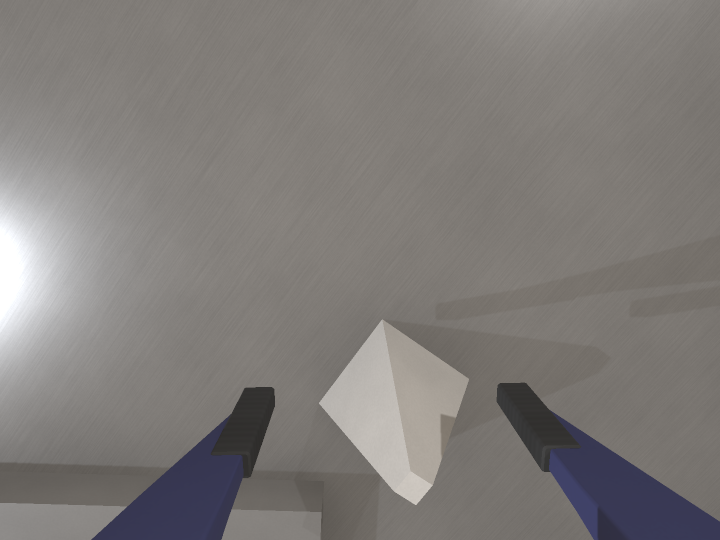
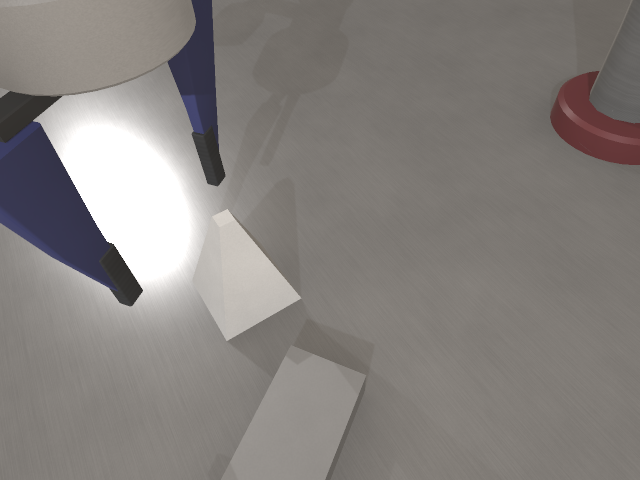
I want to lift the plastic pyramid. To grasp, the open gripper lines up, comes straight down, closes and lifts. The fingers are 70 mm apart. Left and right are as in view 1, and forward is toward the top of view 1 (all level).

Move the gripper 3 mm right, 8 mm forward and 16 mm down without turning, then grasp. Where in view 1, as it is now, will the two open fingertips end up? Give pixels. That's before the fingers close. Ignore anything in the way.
(290, 353) and (491, 350)

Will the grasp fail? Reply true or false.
true
